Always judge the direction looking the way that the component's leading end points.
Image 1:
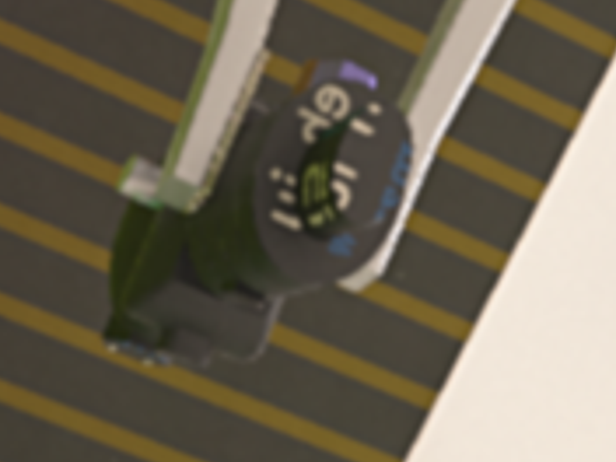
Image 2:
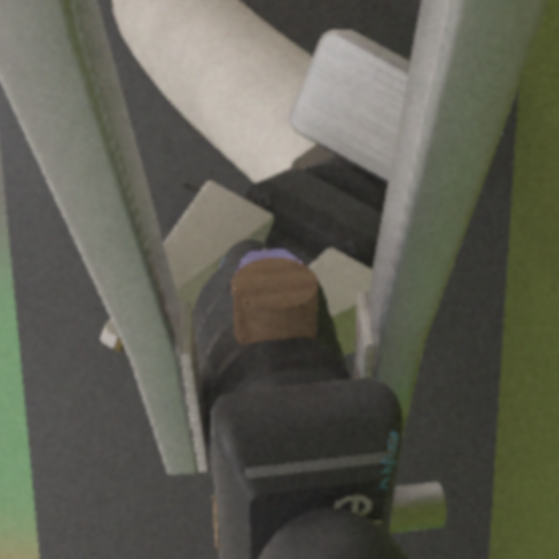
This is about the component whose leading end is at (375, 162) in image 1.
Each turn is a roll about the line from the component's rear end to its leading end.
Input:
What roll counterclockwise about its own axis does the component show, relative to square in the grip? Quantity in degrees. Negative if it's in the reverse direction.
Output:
-2
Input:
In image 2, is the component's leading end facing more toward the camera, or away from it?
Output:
Away
